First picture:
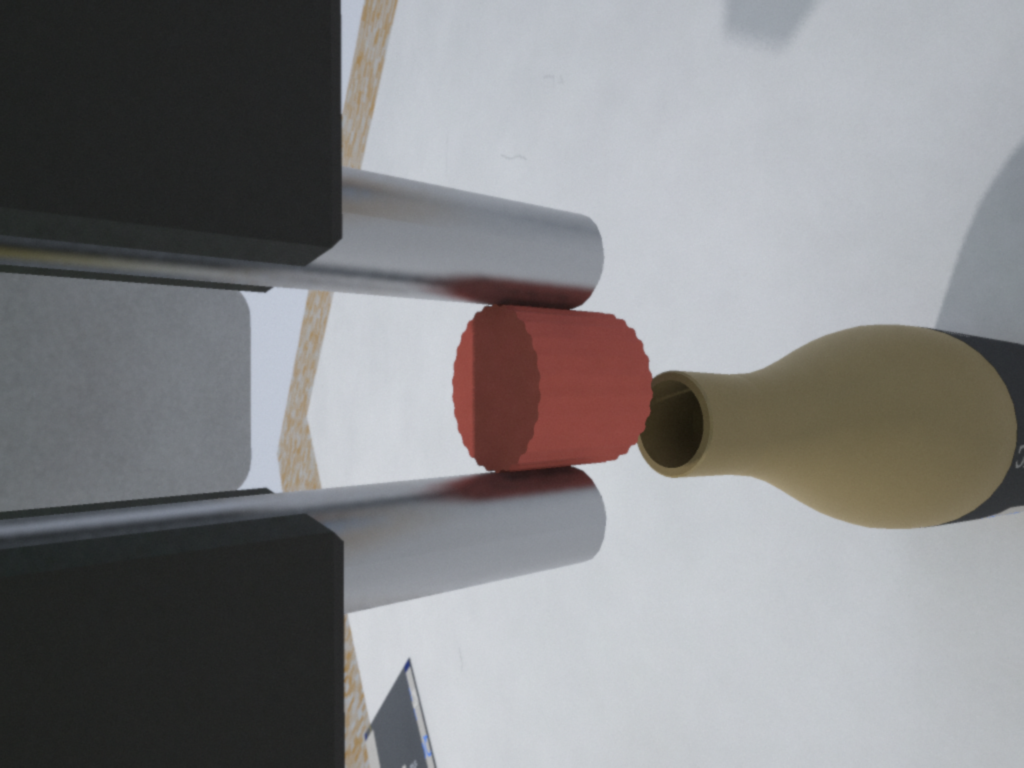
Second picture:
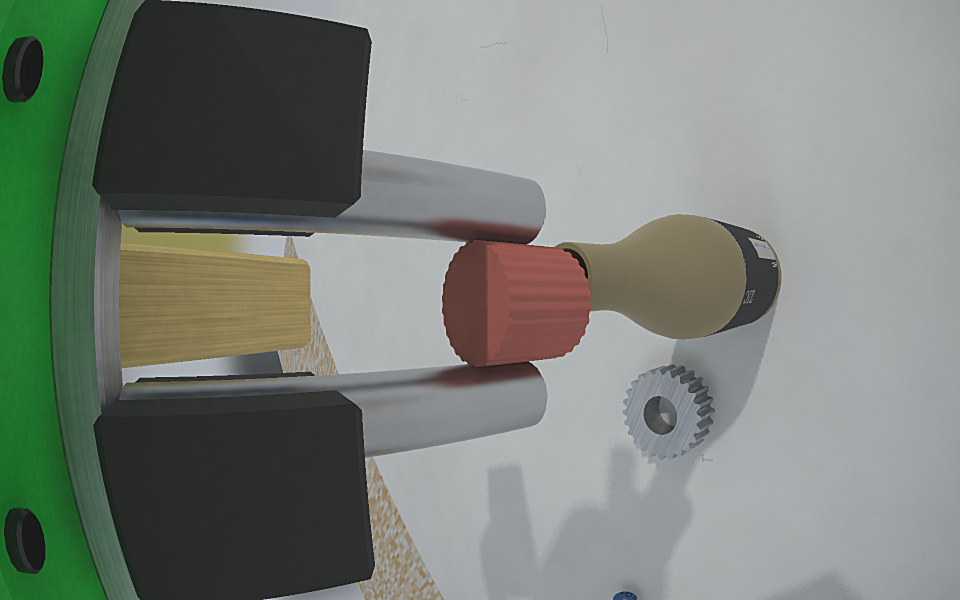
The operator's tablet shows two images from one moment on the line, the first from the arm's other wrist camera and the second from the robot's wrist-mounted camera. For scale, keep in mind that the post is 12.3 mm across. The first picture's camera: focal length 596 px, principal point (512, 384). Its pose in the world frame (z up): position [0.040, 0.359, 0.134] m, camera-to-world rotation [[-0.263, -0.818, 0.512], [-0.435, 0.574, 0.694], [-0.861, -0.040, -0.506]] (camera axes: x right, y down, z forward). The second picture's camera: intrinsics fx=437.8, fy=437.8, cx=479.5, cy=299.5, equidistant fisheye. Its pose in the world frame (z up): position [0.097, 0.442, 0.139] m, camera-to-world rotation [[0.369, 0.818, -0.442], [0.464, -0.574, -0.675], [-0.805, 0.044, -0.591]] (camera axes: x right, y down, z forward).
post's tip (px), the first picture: (669, 423)
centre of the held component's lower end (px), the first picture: (597, 387)
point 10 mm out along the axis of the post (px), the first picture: (600, 423)
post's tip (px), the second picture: (565, 277)
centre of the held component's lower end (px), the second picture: (550, 302)
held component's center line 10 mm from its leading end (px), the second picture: (496, 303)
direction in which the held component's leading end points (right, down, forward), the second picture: [0.84, 0.00, 0.55]
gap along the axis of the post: 7.7 mm
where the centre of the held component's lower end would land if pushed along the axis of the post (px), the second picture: (582, 300)
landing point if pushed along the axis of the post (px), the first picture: (647, 389)
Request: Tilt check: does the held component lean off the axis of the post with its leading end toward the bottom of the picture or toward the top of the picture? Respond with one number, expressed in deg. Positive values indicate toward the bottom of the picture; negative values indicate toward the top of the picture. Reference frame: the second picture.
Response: 2
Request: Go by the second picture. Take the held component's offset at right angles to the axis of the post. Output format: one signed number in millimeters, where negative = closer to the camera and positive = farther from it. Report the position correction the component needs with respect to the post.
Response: 3.6
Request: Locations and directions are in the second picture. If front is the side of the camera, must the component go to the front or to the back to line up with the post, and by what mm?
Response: To the back, 3.6 mm.
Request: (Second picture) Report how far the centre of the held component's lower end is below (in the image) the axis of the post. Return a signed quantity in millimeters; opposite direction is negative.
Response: 3.9
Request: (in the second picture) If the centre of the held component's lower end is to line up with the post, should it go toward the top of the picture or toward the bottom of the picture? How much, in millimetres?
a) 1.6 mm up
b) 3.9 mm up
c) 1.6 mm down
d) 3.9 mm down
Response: b
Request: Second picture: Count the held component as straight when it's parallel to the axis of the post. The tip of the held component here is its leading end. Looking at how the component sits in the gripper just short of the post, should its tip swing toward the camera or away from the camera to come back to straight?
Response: Its tip should swing 3° away from the camera.
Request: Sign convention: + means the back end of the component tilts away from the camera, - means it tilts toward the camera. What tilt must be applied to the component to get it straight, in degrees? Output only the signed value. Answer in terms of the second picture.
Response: -3
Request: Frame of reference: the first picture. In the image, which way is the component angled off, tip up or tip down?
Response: Tip up
